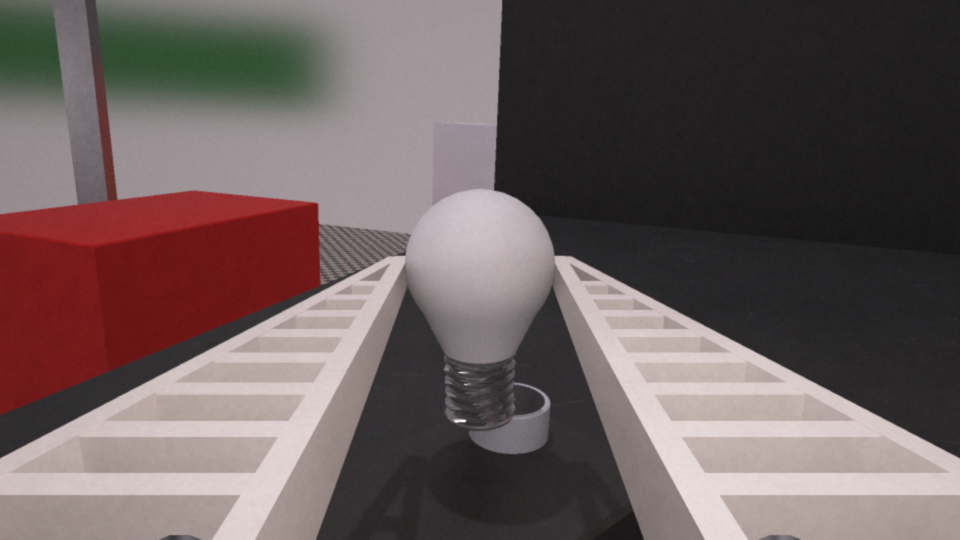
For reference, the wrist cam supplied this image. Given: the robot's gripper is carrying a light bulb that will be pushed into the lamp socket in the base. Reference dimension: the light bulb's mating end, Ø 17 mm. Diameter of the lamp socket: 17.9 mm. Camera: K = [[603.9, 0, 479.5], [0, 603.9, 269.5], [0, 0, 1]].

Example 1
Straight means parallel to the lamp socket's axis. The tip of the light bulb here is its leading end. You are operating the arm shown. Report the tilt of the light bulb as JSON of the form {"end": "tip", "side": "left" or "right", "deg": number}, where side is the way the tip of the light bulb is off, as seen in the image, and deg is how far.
{"end": "tip", "side": "right", "deg": 2}
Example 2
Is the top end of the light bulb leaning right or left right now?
Left
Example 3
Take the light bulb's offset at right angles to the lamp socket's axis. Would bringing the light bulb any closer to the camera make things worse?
Yes
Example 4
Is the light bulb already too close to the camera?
Yes
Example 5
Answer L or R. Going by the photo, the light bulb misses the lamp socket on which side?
L
